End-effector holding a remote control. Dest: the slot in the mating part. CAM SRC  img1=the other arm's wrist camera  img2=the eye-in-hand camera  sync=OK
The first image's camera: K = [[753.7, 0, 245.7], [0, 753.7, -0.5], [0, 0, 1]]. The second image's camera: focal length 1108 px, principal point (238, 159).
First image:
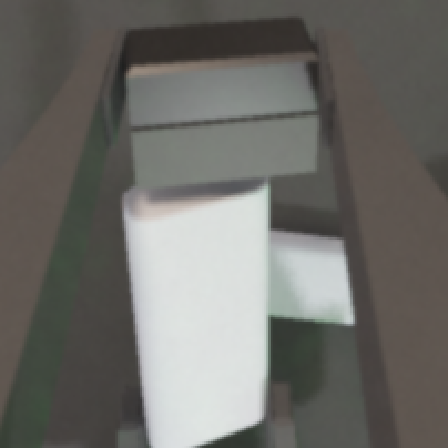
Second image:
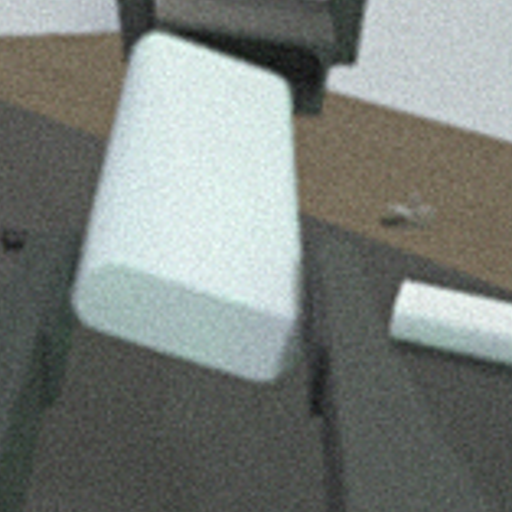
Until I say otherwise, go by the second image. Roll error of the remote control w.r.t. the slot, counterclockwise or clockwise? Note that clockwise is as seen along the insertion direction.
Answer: Clockwise
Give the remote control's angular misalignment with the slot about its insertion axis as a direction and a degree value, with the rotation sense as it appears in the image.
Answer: clockwise 13 deg
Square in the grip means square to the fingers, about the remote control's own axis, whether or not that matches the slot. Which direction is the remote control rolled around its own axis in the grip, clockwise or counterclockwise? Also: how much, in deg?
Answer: 20° clockwise
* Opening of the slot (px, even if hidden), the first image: (222, 154)
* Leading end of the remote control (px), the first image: (196, 187)
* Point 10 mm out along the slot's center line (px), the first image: (223, 189)
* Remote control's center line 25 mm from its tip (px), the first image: (200, 268)
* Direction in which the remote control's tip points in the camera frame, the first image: [-0.01, -0.89, -0.46]
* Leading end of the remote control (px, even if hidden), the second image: (209, 81)
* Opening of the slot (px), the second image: (239, 68)
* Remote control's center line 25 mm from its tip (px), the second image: (205, 137)
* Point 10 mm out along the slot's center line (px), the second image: (239, 88)
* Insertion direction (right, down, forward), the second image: [0.01, -0.47, 0.88]
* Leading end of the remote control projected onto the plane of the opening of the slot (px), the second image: (211, 64)
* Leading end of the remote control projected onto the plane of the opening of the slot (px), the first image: (195, 156)
